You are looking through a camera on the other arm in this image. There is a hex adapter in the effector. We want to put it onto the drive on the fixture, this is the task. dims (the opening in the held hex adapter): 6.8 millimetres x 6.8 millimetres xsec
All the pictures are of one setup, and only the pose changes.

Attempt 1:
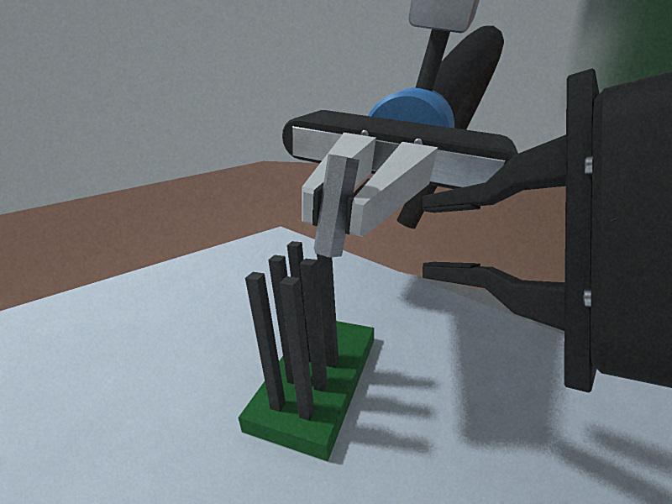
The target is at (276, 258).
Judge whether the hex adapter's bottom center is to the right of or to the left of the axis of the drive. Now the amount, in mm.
23.0 mm right
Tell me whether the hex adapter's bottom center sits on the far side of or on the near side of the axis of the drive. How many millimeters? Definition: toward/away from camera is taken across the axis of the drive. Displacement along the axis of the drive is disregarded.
21.3 mm to the near side
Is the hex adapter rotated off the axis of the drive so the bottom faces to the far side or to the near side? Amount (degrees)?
4° to the near side
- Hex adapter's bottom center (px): (327, 252)
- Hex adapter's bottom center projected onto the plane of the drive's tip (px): (328, 272)

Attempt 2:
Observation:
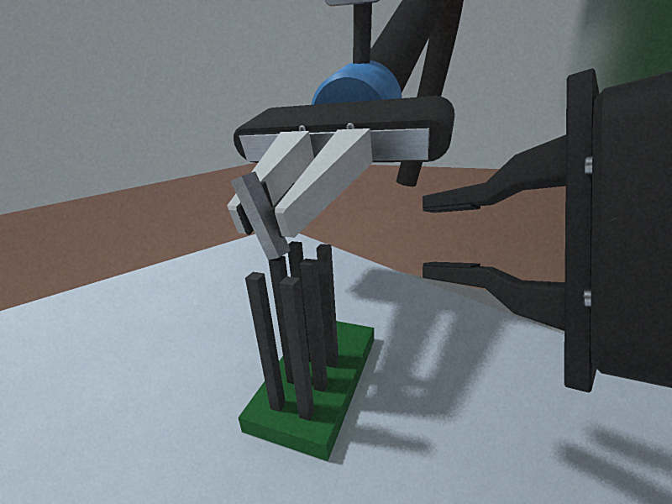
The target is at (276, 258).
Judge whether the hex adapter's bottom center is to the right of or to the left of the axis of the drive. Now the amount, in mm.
1.5 mm right
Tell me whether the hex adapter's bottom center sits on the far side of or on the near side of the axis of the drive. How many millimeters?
1.0 mm to the near side
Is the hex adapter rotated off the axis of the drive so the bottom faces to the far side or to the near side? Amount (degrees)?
11° to the near side
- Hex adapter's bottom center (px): (279, 254)
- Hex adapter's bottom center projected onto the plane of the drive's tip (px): (279, 258)

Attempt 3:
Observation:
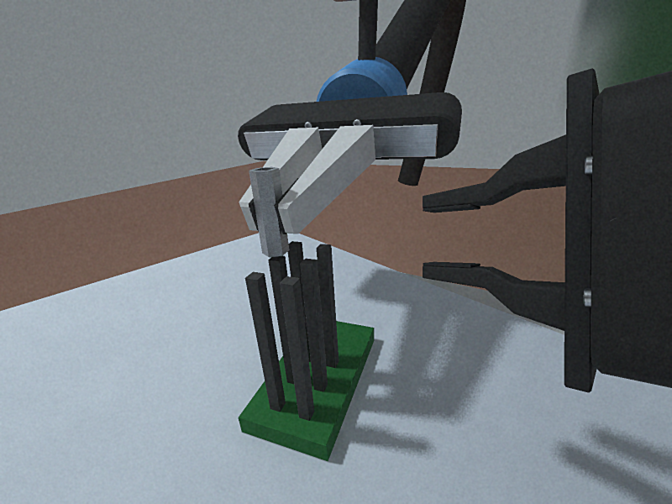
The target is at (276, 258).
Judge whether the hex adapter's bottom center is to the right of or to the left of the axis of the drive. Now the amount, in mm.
0.0 mm
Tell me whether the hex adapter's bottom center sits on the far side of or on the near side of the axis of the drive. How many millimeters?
0.0 mm
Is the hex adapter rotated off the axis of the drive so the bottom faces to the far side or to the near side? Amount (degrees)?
0°
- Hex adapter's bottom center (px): (275, 252)
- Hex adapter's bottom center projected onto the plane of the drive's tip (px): (276, 258)

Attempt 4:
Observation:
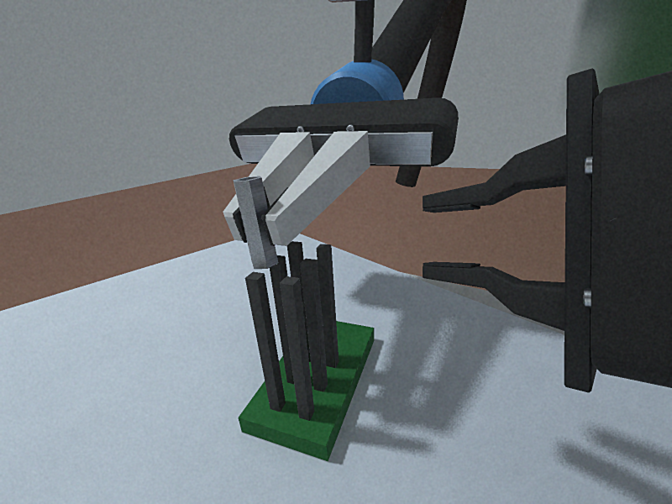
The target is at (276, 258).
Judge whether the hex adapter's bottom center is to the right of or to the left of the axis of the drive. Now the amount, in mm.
5.7 mm left
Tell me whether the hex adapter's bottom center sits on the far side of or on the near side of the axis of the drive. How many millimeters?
6.1 mm to the near side
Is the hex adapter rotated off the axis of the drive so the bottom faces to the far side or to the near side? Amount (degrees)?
2° to the near side
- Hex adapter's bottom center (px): (265, 264)
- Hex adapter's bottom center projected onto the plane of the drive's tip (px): (265, 265)
